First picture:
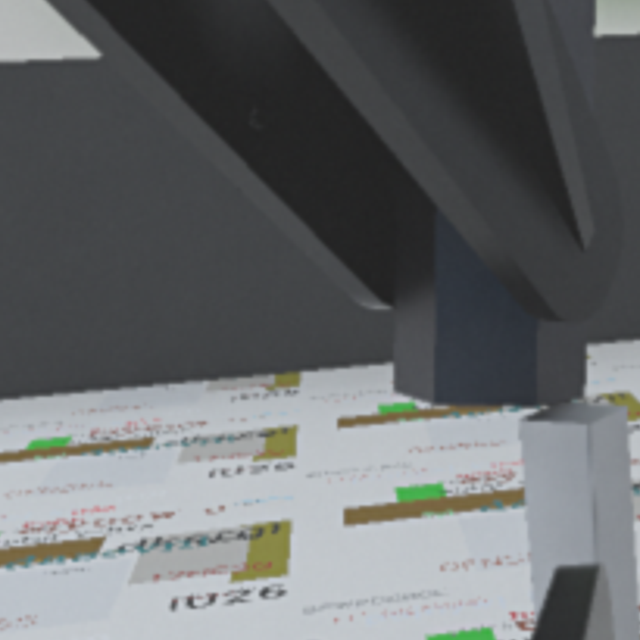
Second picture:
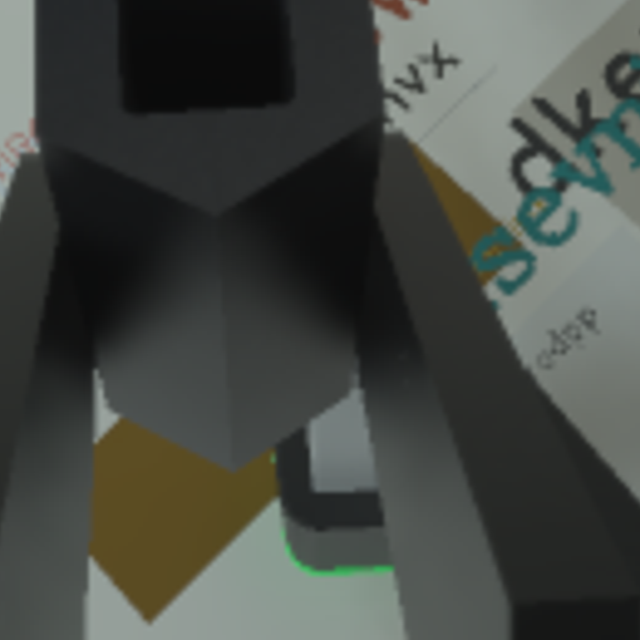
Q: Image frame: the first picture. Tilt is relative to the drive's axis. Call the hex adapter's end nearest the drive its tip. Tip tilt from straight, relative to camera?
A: 4° toward the camera.
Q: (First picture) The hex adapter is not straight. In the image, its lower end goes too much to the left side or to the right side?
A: left
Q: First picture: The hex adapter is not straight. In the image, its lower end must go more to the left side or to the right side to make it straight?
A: right
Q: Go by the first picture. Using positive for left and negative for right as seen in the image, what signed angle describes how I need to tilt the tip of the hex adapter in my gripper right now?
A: -5°
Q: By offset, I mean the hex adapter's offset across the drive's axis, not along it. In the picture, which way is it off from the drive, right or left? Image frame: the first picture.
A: left
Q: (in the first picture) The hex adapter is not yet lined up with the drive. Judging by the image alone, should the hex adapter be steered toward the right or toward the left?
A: Toward the right
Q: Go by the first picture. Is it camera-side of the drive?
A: No.
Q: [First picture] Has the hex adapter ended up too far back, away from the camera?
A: Yes
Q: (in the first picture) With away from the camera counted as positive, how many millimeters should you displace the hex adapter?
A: -6.0 mm
